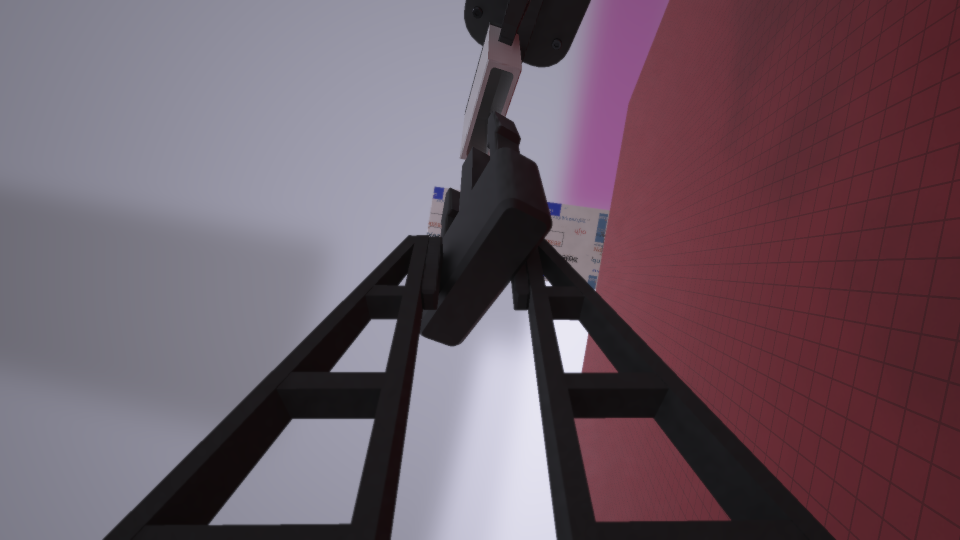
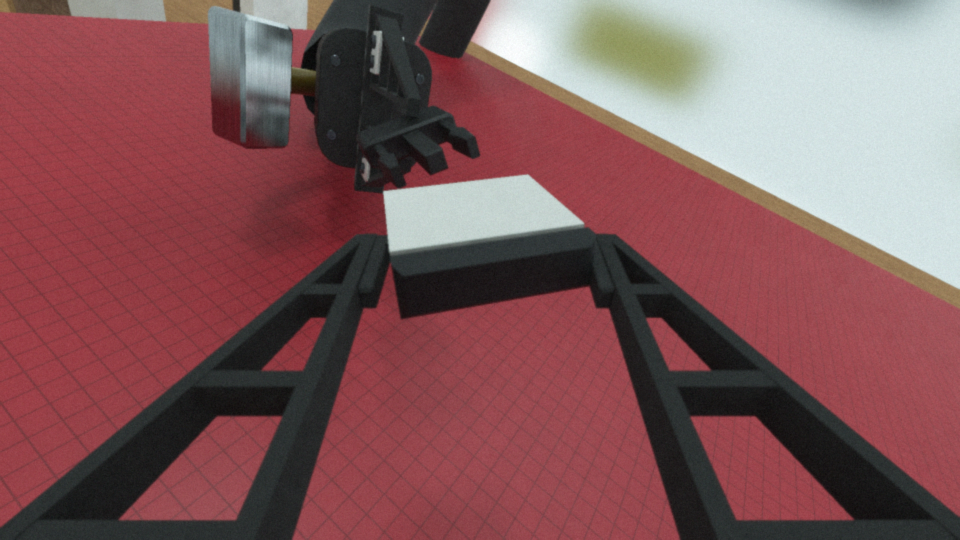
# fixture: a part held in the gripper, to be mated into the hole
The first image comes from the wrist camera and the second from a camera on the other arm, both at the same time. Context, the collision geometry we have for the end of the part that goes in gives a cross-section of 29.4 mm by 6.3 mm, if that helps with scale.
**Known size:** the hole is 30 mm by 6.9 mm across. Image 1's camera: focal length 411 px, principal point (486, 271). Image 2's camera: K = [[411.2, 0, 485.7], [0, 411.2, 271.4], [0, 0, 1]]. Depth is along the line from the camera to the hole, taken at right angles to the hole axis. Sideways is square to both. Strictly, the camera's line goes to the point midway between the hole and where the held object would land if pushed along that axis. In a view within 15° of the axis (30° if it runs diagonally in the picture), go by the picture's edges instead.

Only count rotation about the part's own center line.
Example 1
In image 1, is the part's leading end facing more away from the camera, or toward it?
away
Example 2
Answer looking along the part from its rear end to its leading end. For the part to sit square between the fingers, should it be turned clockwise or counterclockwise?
counterclockwise
